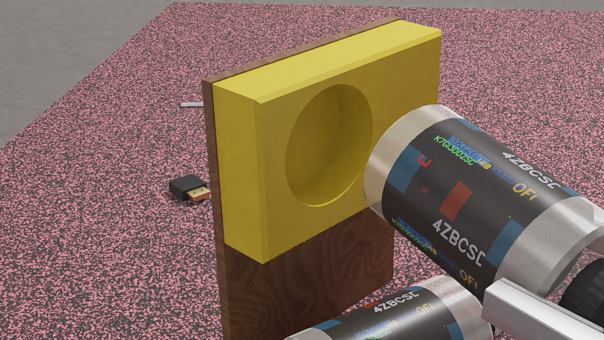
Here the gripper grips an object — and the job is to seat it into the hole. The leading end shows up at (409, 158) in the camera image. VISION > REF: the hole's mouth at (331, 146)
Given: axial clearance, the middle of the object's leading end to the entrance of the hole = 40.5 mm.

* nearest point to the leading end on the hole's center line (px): (402, 174)

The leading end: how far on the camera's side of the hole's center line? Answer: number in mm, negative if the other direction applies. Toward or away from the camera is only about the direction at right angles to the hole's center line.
-1

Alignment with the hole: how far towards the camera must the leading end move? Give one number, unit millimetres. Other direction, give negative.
1

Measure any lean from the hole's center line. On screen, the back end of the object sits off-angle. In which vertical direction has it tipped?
Down
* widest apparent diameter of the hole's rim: 127 px
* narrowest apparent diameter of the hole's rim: 80 px

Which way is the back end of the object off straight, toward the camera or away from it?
Toward the camera, by 3°.
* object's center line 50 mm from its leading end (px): (497, 224)

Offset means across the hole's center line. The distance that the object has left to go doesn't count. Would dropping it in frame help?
Yes

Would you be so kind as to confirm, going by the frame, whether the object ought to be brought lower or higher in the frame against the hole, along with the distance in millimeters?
Lower, 7 mm
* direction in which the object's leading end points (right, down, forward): [-0.57, -0.50, 0.65]
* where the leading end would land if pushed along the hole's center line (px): (337, 132)
